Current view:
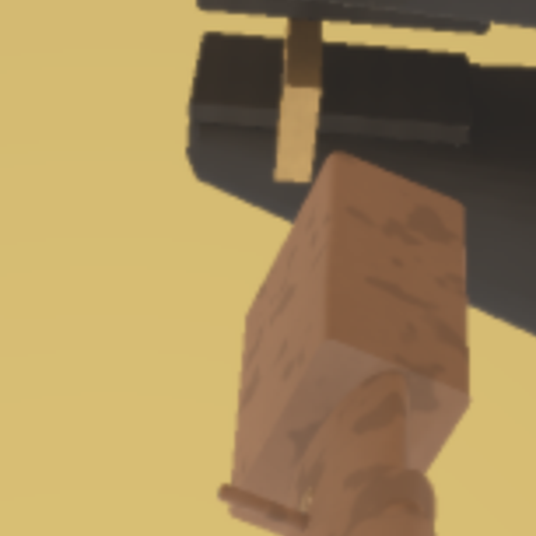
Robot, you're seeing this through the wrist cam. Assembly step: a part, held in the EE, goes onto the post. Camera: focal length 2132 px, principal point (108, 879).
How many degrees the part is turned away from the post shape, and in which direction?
19° clockwise
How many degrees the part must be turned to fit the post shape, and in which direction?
19° counterclockwise
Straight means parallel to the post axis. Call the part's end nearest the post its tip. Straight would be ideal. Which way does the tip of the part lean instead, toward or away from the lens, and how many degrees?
Toward the lens, 6°
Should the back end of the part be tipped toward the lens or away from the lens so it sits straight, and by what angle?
Toward the lens, 6°
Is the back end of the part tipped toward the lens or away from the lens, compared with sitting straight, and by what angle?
Away from the lens, 6°
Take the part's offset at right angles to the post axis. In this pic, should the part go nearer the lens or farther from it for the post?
Nearer
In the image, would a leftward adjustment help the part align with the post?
Yes
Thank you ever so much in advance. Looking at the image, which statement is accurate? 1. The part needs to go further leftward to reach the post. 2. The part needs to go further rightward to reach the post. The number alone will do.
1
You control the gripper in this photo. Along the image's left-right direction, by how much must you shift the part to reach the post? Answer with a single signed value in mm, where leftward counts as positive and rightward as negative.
+4.1 mm
